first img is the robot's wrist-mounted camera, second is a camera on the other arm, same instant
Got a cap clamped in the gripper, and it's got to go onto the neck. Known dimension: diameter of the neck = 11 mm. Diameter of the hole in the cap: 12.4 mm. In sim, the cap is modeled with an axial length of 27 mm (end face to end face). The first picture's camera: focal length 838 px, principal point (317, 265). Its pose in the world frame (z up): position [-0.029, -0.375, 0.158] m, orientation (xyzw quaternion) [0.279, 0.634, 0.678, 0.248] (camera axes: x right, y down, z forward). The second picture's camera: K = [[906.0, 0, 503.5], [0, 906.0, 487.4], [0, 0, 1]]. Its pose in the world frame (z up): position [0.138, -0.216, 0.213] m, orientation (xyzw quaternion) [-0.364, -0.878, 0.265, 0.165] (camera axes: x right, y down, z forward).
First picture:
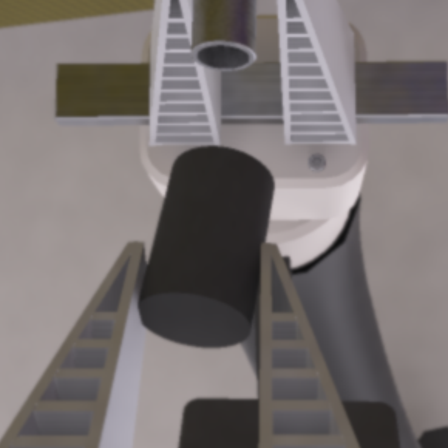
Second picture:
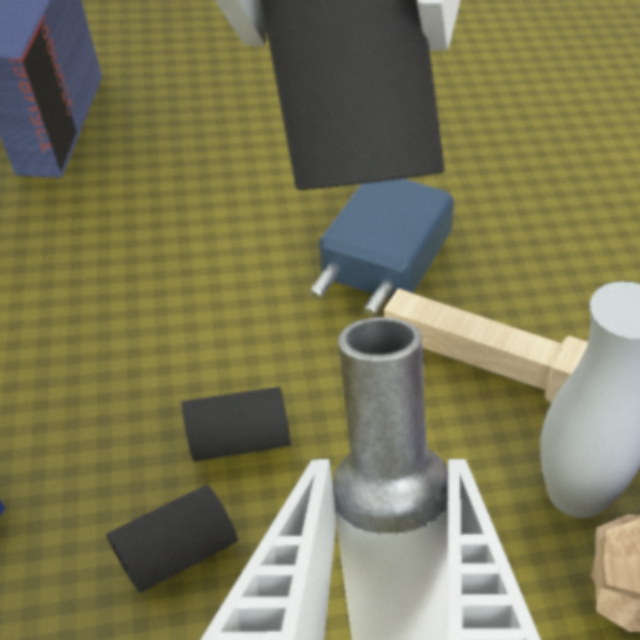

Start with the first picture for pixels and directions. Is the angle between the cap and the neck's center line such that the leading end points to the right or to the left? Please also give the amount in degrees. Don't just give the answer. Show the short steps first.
Leading end at (223, 178)
20 mm back along its center line: (202, 280)
If it were straight, that would be at (221, 296)
The difference has a component of 18.9 px to the left
At about 6.39 px/mm, that's 18.9 / 6.39 = 3.0 mm
Its back end leans asin(3.0 / 20) = 9° that way, so its leading end points to the right
So: Right, 9°
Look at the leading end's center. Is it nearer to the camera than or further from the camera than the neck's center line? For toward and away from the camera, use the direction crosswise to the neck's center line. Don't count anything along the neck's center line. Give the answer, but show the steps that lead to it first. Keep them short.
The first picture: leading end at (223, 178), neck at (223, 57)
The second picture: leading end at (371, 181), neck at (380, 337)
Let g be the gap along the axis, d the offset away from the first picture's camera, and s the offset to the right in the first picture
s ≈ 0.6 mm
In the first picture it looks 19.5 mm out along the axis: 0.9 g + 0.44 d = 19.5
In the second picture it looks 17.8 mm out along the axis: 0.86 g - 0.49 d - 0.1 s = 17.8
Solving: g = 21.3 mm, d = 0.8 mm
So: Further
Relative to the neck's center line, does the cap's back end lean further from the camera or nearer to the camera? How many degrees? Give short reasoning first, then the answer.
If it were straight, the cap would be seen about 72° from end-on
It's seen about 54° from end-on
Its back end leans 72 - 54 = 18° nearer to the camera, so its leading end points further from the camera
So: Nearer, 18°
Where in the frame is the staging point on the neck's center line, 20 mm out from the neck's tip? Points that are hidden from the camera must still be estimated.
(220, 169)
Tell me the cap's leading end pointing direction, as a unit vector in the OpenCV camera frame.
[0.11, -0.85, 0.52]
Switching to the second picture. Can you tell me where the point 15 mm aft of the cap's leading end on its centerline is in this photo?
(348, 38)
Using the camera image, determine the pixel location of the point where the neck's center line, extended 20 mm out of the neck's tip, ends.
(368, 188)
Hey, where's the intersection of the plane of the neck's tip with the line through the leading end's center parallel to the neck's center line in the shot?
(383, 341)
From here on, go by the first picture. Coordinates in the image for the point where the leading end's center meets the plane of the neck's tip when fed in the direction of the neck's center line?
(226, 60)
